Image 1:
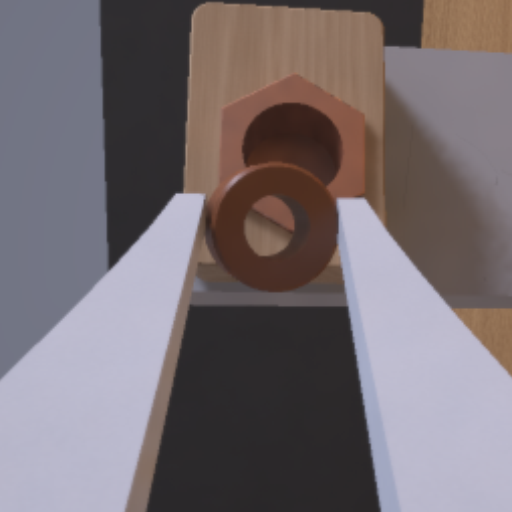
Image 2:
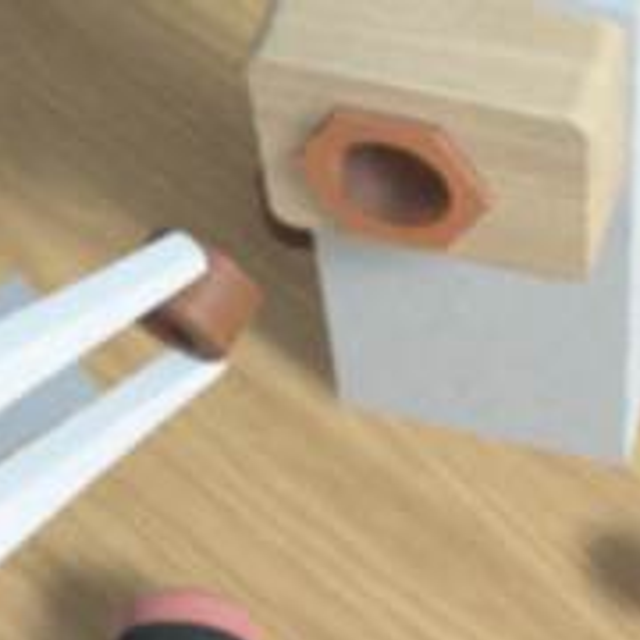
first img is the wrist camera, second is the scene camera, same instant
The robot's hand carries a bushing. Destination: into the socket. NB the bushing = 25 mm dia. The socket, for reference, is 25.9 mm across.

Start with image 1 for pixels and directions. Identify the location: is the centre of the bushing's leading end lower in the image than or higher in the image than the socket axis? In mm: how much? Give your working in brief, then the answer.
Leading end at (264, 225), socket at (293, 149)
Gap along the axis ≈ 33.6 mm
Pushed straight in, it lands at (264, 256)
Its miss has a component of 107.0 px down in the image
Scale that way ≈ 3.83 px/mm
Offset = 107.0 / 3.83 = 27.9 mm
Answer: lower, 27.9 mm
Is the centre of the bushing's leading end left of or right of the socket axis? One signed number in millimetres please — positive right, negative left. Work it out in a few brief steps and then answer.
Leading end at (264, 225), socket at (293, 149)
Gap along the axis ≈ 33.6 mm
Pushed straight in, it lands at (264, 256)
Its miss has a component of 25.4 px left
Scale that way ≈ 3.99 px/mm
Offset = 25.4 / 3.99 = 6.4 mm
Answer: -6.4
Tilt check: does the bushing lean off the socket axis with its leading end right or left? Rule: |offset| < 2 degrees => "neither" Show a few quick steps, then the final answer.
Leading end at (264, 225)
10 mm back along its center line: (273, 227)
If it were straight, that would be at (264, 214)
The difference has a component of 9.4 px right
At about 5.14 px/mm, that's 9.4 / 5.14 = 1.8 mm
Its back end leans asin(1.8 / 10) = 10° that way, so its leading end points left
Answer: left
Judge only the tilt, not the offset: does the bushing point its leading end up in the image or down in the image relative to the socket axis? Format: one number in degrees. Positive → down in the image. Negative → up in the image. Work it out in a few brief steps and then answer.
Leading end at (264, 225)
10 mm back along its center line: (273, 227)
If it were straight, that would be at (264, 214)
The difference has a component of 12.0 px down in the image
At about 4.95 px/mm, that's 12.0 / 4.95 = 2.4 mm
Its back end leans asin(2.4 / 10) = 14° that way, so its leading end points up in the image
Answer: -14
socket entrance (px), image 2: (391, 185)
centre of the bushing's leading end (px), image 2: (206, 267)
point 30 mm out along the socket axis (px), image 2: (348, 302)
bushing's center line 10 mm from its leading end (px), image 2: (181, 309)
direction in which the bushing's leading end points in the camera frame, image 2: [0.48, -0.86, 0.17]
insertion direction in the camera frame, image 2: [0.26, -0.89, 0.38]
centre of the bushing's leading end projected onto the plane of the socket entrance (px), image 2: (258, 137)
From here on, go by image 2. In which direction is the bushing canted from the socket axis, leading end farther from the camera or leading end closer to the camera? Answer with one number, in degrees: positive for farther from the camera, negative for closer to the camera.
-15
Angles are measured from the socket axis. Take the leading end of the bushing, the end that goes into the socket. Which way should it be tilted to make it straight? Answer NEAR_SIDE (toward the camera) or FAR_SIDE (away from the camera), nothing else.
FAR_SIDE
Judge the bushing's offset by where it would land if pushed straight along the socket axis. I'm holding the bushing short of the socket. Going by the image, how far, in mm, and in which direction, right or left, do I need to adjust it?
28.5 mm, right
